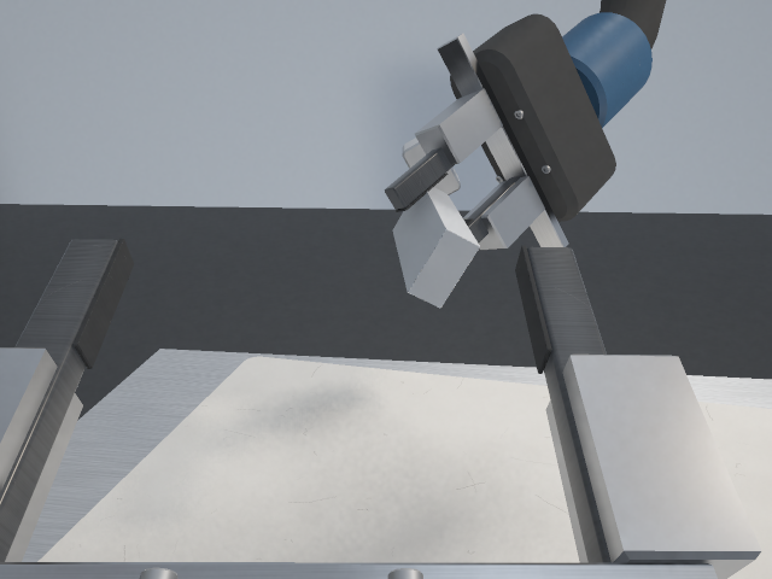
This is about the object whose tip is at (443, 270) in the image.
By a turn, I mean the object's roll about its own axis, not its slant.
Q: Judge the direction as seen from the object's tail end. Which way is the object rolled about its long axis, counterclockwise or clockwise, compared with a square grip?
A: clockwise
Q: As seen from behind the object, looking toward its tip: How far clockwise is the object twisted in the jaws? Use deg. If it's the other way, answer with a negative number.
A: +30
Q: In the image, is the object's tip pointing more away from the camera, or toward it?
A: toward
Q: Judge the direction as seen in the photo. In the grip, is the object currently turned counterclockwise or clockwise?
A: counterclockwise
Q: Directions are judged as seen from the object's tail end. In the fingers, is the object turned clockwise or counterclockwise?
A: clockwise
